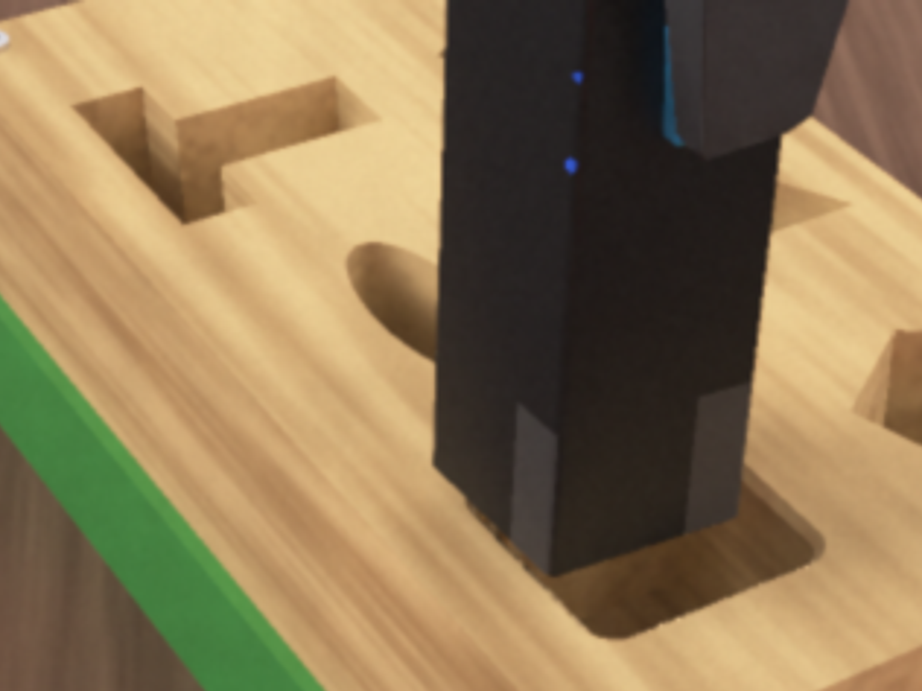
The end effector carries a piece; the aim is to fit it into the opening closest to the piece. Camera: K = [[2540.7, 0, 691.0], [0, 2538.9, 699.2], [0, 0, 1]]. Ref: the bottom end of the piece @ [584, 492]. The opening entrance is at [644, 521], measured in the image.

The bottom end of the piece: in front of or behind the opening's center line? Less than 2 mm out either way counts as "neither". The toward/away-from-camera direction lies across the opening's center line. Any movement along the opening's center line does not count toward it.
neither

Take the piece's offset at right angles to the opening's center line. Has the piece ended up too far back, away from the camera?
Yes

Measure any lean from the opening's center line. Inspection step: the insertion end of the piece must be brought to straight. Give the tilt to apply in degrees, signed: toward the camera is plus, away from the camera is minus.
-4°

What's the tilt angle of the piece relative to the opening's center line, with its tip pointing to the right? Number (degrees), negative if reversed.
-3

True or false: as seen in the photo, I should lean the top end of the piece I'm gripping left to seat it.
True

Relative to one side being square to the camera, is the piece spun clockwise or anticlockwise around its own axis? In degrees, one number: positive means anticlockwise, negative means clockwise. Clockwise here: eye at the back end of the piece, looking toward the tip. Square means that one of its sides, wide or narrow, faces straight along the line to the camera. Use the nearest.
36

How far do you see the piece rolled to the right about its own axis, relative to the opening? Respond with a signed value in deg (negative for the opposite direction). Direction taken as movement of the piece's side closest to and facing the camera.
1

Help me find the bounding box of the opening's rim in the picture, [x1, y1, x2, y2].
[465, 414, 826, 640]

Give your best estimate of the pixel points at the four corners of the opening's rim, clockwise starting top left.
[465, 493], [680, 414], [826, 549], [604, 640]

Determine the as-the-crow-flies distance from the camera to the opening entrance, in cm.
25.3 cm

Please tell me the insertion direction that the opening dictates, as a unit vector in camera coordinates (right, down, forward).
[-0.04, 0.73, 0.68]

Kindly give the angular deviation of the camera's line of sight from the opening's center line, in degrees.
51°

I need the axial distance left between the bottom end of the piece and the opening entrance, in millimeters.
2.6 mm

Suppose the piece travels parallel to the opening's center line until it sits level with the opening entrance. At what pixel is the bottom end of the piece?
[583, 513]

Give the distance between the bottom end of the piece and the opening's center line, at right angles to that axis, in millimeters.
6.1 mm
